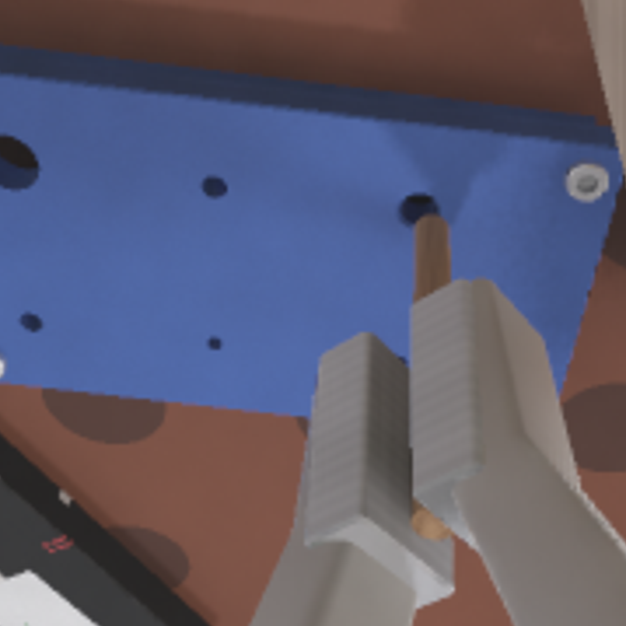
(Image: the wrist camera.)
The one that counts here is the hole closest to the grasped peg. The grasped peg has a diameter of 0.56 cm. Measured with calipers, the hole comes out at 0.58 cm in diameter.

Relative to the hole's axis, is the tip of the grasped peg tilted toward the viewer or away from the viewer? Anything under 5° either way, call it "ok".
ok
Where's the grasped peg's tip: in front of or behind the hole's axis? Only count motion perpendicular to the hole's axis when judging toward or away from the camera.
Behind
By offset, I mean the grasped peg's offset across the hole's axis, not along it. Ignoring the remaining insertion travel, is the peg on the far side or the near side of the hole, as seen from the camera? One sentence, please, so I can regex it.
It is on the far side.
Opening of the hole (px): [418, 211]
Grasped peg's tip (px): [431, 229]
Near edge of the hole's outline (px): [419, 195]
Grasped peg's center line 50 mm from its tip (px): [435, 457]
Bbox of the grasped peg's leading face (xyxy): [414, 214, 449, 244]
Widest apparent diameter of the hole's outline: 37 px
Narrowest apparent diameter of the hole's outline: 31 px
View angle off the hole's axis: 33°
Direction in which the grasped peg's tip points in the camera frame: [0.02, -0.60, 0.80]
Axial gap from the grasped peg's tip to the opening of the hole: 0.2 mm
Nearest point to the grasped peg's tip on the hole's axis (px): [418, 212]
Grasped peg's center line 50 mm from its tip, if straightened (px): [422, 463]
